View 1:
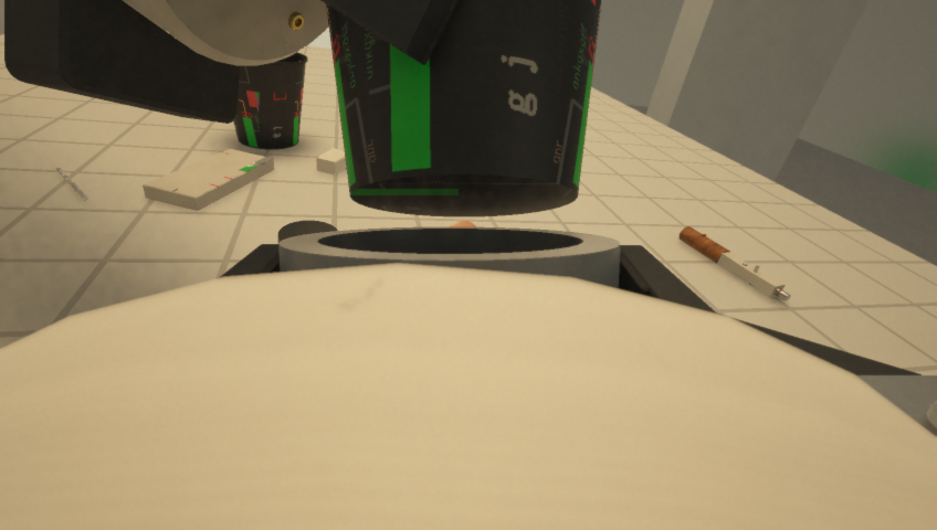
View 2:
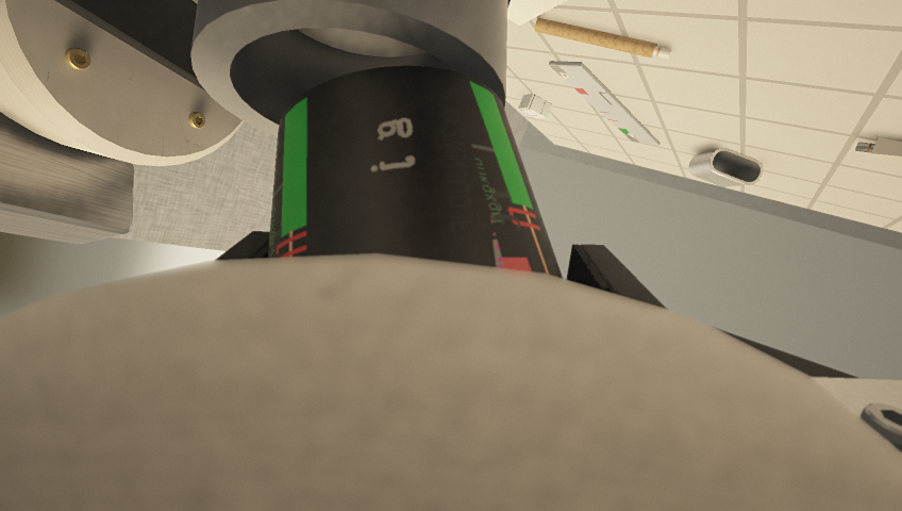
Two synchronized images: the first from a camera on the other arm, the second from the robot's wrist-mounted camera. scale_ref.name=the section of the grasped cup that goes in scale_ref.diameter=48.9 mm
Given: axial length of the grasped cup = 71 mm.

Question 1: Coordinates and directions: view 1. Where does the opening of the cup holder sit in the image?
(451, 237)
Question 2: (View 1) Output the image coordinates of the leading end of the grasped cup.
(464, 200)
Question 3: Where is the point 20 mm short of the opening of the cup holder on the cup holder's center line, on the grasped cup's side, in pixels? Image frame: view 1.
(451, 137)
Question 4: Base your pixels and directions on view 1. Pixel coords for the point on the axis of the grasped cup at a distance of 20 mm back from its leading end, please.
(464, 111)
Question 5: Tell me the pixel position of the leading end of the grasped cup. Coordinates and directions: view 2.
(395, 136)
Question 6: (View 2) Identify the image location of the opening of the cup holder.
(358, 103)
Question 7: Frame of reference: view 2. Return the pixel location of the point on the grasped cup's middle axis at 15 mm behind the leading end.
(404, 199)
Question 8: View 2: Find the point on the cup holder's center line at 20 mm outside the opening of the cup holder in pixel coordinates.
(352, 189)
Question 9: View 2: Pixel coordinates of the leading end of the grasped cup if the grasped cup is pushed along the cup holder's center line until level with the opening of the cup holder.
(397, 104)
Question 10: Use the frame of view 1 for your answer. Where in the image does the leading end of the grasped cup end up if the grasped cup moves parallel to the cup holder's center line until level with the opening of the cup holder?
(464, 234)
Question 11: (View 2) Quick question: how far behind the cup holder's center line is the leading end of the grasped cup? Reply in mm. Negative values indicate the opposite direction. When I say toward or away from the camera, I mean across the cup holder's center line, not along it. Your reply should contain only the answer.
-2
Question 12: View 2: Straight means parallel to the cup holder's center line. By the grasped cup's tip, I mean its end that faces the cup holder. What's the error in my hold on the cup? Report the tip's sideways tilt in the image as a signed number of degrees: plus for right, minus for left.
-9.6°
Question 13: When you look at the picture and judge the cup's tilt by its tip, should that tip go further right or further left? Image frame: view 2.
The tip should go further right.
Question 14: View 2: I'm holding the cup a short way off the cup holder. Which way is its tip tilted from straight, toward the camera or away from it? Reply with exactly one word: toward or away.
away
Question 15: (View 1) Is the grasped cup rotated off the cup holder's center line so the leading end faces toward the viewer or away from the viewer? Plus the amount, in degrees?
11.1° toward
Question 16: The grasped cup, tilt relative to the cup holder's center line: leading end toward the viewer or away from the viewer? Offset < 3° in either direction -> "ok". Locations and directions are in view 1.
Toward
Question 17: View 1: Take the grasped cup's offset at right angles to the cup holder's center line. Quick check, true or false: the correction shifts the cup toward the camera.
True
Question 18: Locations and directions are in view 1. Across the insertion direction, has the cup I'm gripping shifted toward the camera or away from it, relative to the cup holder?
It has shifted away from the camera.
